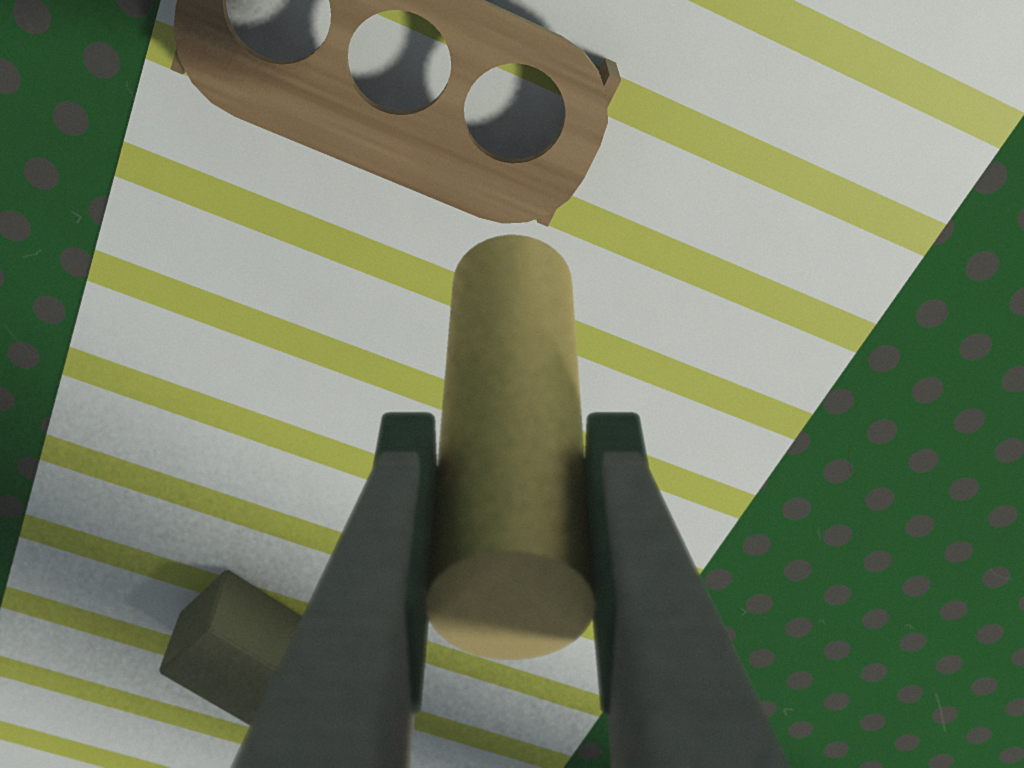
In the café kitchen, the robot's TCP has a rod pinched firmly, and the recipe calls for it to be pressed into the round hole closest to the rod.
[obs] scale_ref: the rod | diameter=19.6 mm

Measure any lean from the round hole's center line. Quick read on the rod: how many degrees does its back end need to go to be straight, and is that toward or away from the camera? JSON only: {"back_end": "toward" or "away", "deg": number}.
{"back_end": "toward", "deg": 7}

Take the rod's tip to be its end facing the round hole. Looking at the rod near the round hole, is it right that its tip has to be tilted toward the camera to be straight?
No

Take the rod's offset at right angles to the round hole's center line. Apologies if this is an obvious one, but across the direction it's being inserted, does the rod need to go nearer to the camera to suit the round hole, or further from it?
nearer

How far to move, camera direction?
1 mm toward the camera.
